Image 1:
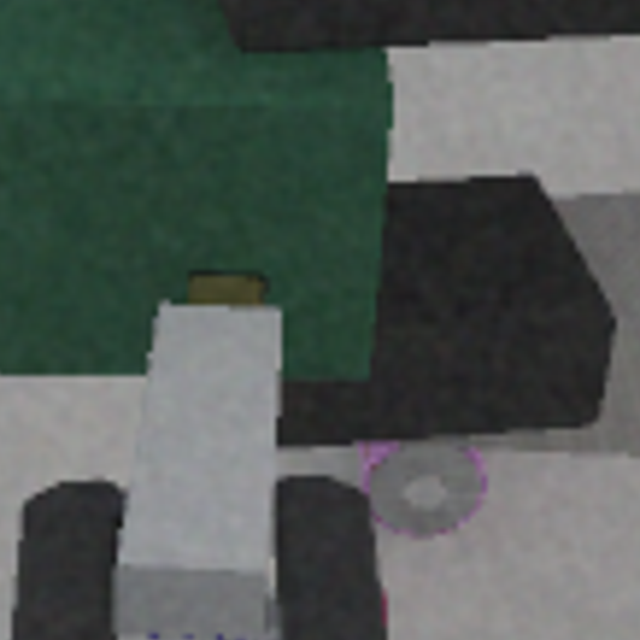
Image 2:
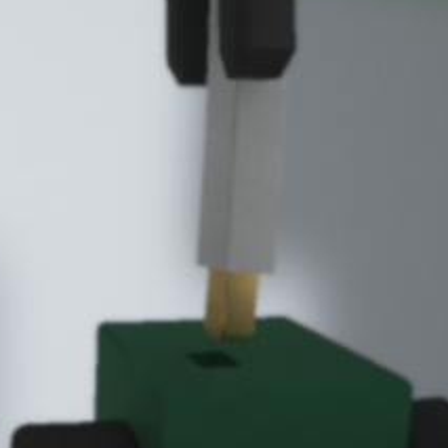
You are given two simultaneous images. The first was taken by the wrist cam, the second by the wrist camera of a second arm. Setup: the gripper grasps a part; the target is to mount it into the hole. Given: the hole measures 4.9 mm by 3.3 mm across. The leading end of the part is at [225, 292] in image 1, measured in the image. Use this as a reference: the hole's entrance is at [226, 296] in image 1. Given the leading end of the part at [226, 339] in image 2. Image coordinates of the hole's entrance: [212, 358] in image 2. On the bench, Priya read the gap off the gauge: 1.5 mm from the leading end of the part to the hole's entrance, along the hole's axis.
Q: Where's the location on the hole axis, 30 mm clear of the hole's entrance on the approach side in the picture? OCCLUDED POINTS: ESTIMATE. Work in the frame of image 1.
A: [240, 630]
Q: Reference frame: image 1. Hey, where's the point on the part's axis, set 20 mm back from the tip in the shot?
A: [204, 476]
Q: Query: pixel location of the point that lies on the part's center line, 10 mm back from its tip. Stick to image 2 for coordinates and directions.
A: [238, 213]
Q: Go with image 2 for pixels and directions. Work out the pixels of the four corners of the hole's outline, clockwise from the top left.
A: [183, 352], [221, 350], [242, 365], [201, 367]
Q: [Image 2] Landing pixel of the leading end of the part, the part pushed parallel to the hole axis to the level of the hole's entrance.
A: [225, 357]
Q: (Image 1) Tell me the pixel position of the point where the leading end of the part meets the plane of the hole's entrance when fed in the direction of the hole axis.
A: [224, 279]
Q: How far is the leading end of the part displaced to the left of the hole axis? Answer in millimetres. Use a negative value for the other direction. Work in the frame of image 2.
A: -1.1
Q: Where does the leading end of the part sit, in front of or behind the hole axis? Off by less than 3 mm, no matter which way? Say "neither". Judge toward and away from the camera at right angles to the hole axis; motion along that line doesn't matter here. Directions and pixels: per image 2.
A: neither
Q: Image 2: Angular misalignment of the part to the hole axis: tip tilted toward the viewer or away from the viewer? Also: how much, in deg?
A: 6 degrees toward
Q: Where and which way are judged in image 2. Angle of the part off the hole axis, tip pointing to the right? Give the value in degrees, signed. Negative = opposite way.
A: -3
